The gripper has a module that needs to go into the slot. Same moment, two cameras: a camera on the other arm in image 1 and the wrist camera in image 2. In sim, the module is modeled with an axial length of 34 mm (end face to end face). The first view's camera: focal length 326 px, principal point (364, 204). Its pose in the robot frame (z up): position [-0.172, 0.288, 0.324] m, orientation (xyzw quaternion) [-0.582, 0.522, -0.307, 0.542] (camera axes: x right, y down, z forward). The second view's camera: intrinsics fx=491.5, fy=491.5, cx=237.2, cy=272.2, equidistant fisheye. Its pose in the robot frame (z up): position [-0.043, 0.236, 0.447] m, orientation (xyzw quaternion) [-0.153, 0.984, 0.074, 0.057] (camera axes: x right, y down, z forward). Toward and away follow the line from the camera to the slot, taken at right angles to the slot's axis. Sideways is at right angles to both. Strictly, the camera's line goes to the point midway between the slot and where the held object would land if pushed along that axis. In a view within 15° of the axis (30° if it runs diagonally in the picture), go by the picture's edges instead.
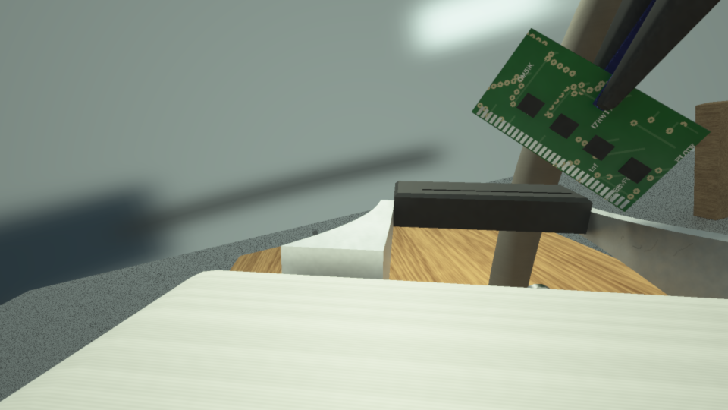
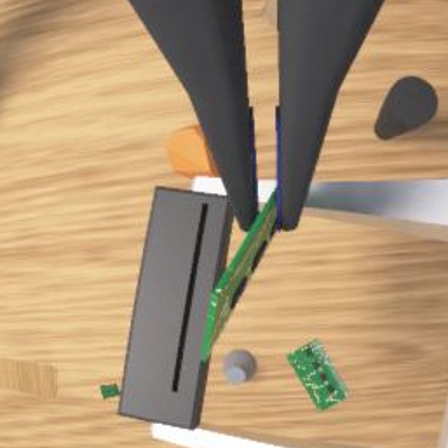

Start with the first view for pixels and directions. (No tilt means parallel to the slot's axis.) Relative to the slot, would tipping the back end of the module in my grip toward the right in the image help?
No
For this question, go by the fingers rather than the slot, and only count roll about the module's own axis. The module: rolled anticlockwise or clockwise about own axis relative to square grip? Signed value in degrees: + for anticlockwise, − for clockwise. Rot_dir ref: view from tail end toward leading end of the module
-24
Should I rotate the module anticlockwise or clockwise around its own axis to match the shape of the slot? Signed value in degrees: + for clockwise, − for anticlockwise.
-16
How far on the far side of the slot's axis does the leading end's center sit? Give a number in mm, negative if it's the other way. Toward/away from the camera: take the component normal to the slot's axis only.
-16.2
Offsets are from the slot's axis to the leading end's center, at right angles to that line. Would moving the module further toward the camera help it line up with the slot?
No
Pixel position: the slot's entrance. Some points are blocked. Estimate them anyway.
(495, 191)
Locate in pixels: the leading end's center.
(544, 159)
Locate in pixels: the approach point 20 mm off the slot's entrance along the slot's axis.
(500, 148)
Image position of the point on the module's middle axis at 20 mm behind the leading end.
(583, 113)
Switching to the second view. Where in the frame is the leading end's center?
(251, 272)
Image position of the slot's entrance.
(189, 297)
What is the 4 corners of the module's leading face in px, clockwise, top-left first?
(285, 204), (290, 206), (207, 358), (202, 356)
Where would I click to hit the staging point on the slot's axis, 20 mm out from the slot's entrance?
(178, 295)
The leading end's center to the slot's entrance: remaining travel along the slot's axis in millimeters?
18.2 mm
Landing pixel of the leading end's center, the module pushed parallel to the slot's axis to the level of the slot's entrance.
(253, 276)
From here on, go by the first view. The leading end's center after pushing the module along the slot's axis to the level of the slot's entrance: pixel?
(536, 204)
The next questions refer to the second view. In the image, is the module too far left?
No
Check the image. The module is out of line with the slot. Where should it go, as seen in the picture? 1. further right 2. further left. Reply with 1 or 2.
2
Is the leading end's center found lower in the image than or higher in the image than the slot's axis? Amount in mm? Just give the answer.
Higher, 7.0 mm
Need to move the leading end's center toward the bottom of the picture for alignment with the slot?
Yes
